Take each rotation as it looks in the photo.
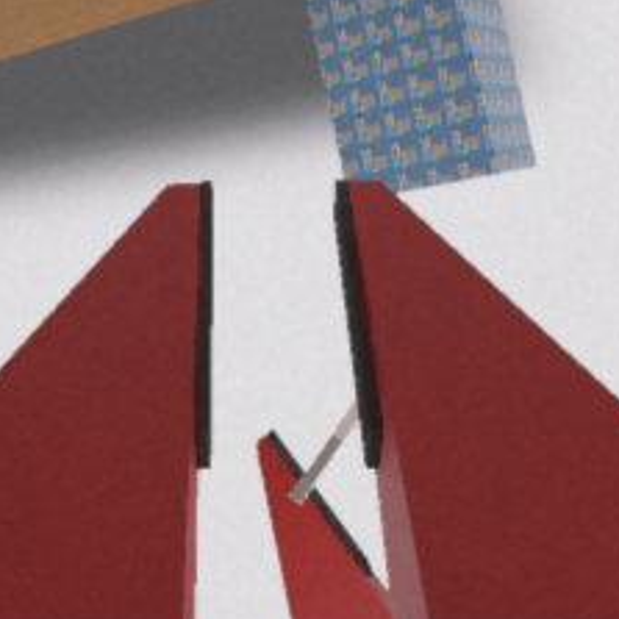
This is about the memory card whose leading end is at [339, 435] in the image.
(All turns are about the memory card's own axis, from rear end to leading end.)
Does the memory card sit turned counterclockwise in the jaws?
yes
